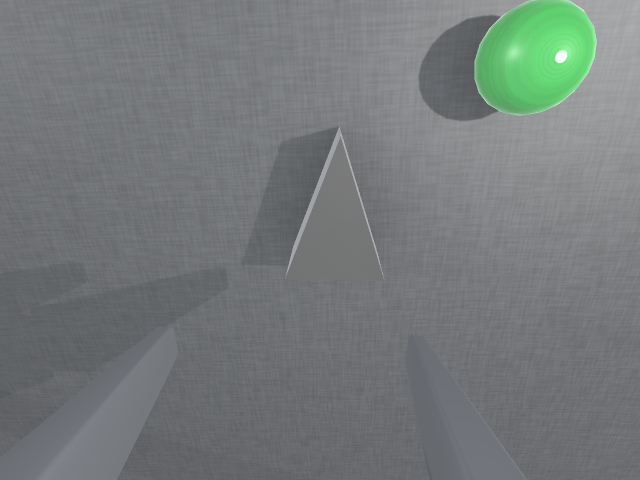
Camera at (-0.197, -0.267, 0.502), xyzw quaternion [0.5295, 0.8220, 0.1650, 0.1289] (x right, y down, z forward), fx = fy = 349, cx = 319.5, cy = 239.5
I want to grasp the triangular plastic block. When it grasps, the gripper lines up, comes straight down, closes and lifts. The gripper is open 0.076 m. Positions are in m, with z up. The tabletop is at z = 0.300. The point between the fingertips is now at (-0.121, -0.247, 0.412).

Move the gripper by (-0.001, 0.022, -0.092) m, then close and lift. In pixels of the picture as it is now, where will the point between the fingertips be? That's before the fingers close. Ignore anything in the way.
(344, 247)

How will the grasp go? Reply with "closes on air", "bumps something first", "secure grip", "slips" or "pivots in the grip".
secure grip

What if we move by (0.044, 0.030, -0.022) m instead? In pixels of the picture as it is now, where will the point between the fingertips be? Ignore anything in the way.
(320, 404)

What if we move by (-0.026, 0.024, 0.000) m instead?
(394, 310)
